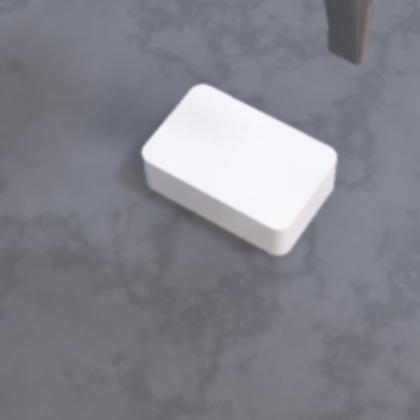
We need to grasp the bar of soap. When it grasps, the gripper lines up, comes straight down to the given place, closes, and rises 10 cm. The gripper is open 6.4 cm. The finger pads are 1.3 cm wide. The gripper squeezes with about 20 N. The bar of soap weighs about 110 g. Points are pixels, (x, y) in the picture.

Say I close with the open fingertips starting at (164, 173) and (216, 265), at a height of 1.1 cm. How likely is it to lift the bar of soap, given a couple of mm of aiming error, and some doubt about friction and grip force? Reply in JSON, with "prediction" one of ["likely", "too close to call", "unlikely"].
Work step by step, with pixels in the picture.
Way in: a finger hits the bar of soap at (146, 155).
Answer: {"prediction": "unlikely"}
